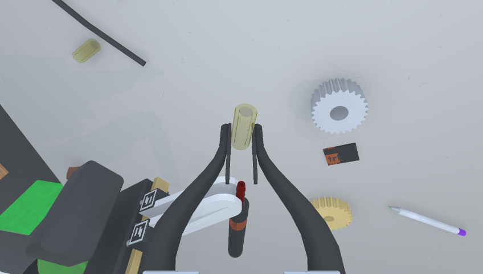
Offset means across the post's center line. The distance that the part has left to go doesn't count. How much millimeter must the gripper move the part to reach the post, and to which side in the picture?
3.0 mm to the right

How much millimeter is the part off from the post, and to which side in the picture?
3.0 mm to the left

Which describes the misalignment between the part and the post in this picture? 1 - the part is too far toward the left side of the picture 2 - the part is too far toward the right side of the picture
1

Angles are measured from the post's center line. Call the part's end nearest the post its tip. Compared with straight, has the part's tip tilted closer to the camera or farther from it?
Farther from the camera.

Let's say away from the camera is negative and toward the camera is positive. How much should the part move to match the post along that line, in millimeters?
+8.4 mm

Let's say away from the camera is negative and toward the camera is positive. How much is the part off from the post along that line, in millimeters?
-8.4 mm

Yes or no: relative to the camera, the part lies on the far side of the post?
Yes

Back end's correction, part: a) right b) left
b

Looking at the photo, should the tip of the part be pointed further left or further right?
It should be pointed further right.
